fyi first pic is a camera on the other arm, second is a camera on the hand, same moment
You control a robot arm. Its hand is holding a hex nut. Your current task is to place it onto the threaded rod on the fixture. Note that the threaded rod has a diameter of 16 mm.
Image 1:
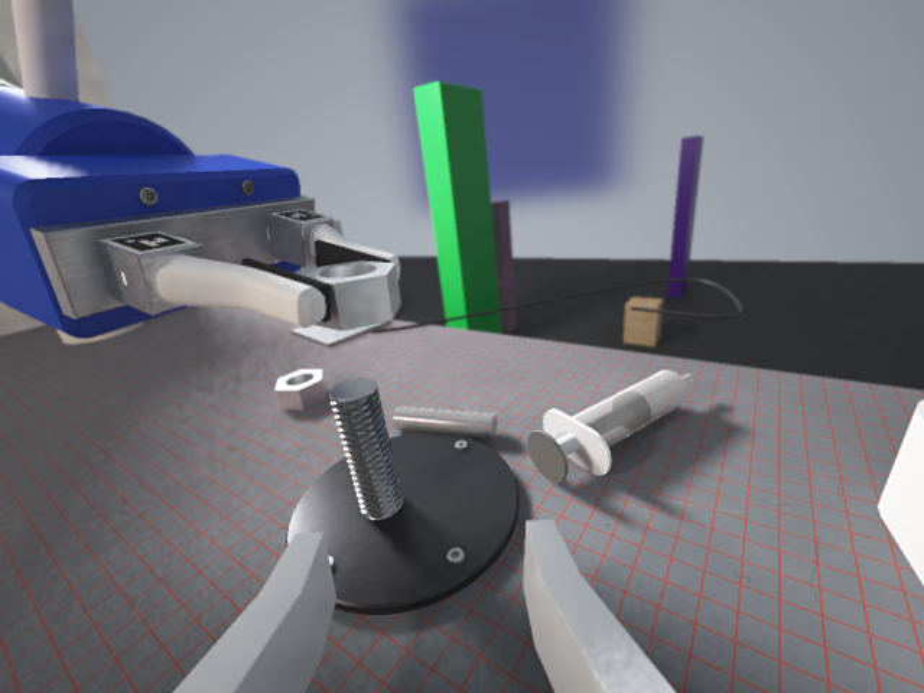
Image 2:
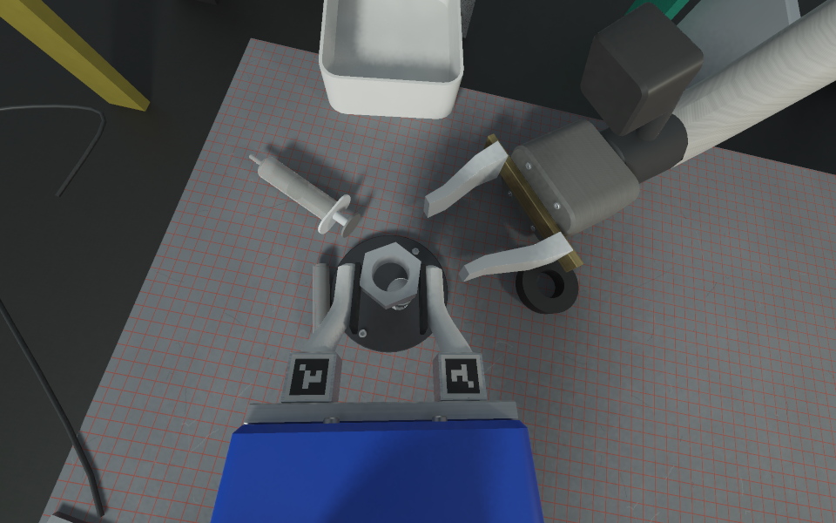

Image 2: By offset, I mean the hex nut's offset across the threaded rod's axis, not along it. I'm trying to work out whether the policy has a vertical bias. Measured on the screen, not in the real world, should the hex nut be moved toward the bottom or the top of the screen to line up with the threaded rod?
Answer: Bottom
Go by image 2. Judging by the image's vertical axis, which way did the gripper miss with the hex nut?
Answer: Up
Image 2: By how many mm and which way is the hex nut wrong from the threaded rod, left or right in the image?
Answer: 6.0 mm left
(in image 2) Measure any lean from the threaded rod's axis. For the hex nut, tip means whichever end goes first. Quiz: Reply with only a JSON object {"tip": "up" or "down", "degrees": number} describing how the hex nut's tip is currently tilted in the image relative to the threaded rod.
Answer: {"tip": "down", "degrees": 3}
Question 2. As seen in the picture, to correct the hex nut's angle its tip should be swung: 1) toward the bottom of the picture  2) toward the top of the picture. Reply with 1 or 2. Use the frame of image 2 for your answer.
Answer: 2
